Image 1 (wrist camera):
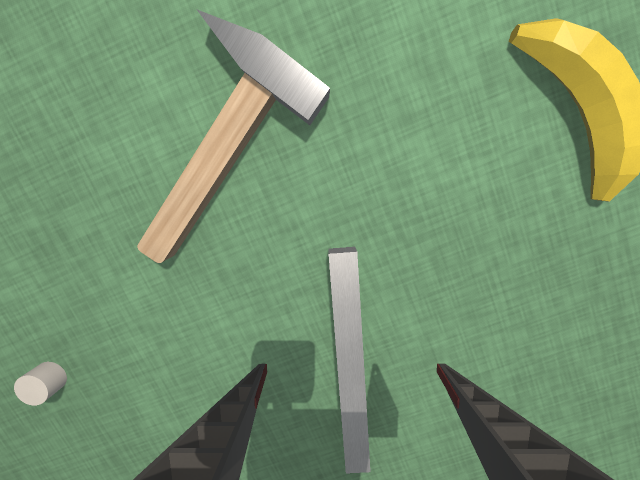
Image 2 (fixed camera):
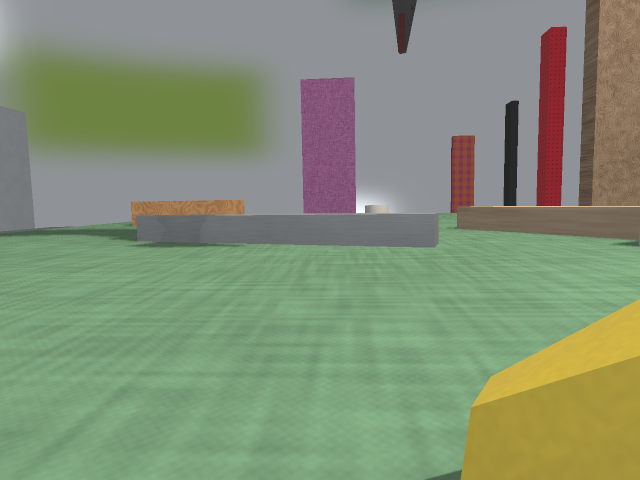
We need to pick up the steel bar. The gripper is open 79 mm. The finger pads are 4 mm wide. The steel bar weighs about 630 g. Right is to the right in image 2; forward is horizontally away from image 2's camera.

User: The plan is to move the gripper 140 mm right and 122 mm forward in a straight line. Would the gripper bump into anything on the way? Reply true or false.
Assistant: false
